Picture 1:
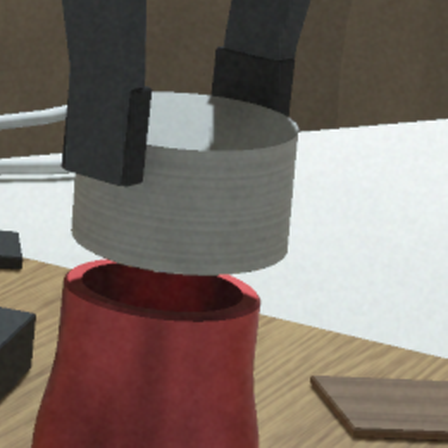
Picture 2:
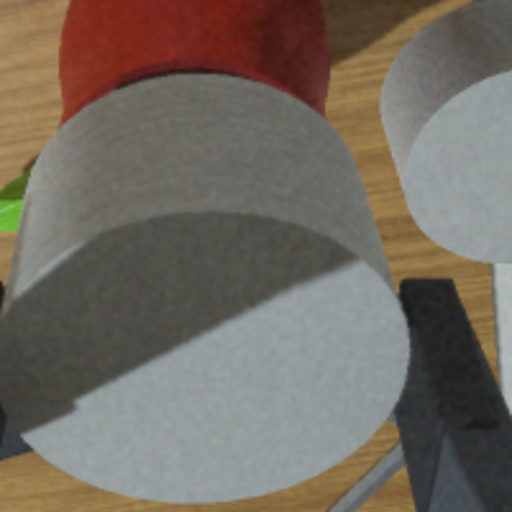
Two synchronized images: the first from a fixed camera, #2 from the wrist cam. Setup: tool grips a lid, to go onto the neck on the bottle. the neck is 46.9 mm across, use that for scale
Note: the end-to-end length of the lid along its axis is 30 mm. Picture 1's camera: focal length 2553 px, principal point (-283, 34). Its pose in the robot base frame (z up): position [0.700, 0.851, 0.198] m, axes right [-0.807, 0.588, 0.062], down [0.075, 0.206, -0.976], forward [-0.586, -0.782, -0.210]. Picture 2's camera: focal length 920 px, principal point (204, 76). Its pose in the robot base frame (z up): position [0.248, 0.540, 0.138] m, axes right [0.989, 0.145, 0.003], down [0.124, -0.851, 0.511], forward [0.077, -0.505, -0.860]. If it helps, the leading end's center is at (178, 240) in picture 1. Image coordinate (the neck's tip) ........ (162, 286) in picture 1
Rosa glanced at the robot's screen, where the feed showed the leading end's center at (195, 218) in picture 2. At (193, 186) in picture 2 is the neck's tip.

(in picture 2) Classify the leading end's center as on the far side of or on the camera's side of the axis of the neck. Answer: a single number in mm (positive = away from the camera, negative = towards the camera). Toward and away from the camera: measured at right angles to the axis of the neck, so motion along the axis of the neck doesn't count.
-3.6
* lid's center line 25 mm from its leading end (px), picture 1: (186, 139)
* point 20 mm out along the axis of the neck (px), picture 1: (170, 205)
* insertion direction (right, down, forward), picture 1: [-0.06, 0.98, 0.21]
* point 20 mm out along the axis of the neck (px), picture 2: (192, 271)
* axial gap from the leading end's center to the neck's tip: 12.4 mm
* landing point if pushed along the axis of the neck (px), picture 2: (195, 169)
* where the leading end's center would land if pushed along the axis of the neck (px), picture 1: (173, 290)
